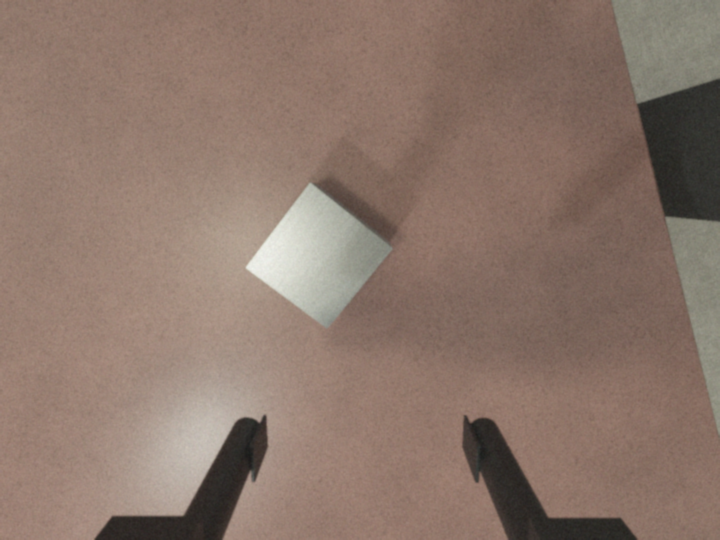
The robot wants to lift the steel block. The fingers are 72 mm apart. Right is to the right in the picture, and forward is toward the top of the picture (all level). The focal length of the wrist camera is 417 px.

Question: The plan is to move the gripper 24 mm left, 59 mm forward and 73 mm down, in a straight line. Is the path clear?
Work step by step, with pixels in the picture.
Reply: Path of the gripper's tip: [364, 430] to [317, 245]
Height above the table: 82 mm to 8 mm
After 76 mm, a finger hits the steel block at [249, 263].
Answer: No

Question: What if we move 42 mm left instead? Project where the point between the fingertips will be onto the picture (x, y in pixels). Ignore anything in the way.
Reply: [252, 430]

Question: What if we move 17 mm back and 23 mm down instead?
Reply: [364, 436]

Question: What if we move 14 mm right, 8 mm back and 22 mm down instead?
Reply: [398, 418]
